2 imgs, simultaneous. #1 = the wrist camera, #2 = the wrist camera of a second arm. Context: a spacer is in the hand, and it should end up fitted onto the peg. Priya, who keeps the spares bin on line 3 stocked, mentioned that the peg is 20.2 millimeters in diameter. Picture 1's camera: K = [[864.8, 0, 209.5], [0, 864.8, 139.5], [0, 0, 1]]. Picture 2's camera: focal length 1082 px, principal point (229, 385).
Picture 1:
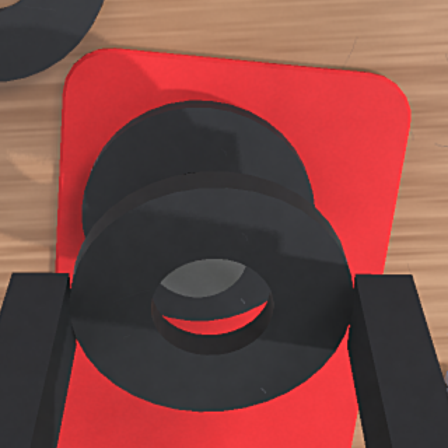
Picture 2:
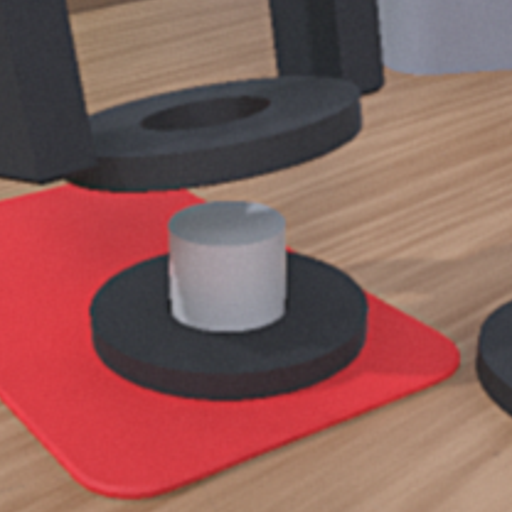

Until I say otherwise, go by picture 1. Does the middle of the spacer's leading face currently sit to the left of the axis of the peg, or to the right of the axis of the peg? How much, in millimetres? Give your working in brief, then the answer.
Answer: Leading end at (211, 288), peg at (197, 252)
Gap along the axis ≈ 14.1 mm
Pushed straight on, it lands at (211, 253)
Its miss has a component of 14.2 px right
Scale that way ≈ 5.1 px/mm
Offset = 14.2 / 5.1 = 2.8 mm
Answer: 2.8 mm right
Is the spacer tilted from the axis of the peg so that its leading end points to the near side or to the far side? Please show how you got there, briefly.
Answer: Leading end at (211, 288)
10 mm back along its center line: (213, 325)
If it were straight, that would be at (210, 318)
The difference has a component of 8.1 px to the far side
At about 5.13 px/mm, that's 8.1 / 5.13 = 1.6 mm
Its tail end leans asin(1.6 / 10) = 9° that way, so its leading end points to the near side
Answer: near side
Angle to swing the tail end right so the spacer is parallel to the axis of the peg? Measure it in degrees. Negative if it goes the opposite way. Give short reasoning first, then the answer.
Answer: Leading end at (211, 288)
10 mm back along its center line: (213, 325)
If it were straight, that would be at (210, 318)
The difference has a component of 2.8 px right
At about 5.87 px/mm, that's 2.8 / 5.87 = 0.5 mm
Its tail end leans asin(0.5 / 10) = 3° that way, so its leading end points left
Answer: -3
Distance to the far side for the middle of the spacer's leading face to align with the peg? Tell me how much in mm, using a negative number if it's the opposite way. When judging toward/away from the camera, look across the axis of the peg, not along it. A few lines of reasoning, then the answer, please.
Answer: Picture 1: leading end at (211, 288), peg at (197, 252)
Picture 2: leading end at (210, 146), peg at (226, 222)
Let g be the gap along the axis, d the offset away from picture 1's camera, and s the offset to the right in picture 1
s ≈ 2.8 mm
In picture 1 it looks 6.5 mm out along the axis: 0.45 g + 0.89 d - 0.02 s = 6.5
In picture 2 it looks 12.4 mm out along the axis: 0.92 g + 0.31 d - 0.24 s = 12.4
Solving: g = 14.1 mm, d = 0.2 mm
Answer: -0.2
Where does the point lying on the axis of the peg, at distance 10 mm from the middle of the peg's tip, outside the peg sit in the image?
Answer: (196, 276)
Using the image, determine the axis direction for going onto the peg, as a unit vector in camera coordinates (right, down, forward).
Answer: [0.00, -0.33, 0.94]
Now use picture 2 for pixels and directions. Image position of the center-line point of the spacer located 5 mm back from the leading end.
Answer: (205, 115)
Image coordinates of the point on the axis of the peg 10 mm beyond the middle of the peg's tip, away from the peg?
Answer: (225, 166)
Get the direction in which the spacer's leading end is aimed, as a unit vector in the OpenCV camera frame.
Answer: [0.15, 0.89, 0.43]
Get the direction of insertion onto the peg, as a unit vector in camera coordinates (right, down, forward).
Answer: [0.02, 0.85, 0.52]
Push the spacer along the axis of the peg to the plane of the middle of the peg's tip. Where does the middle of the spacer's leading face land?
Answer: (212, 226)
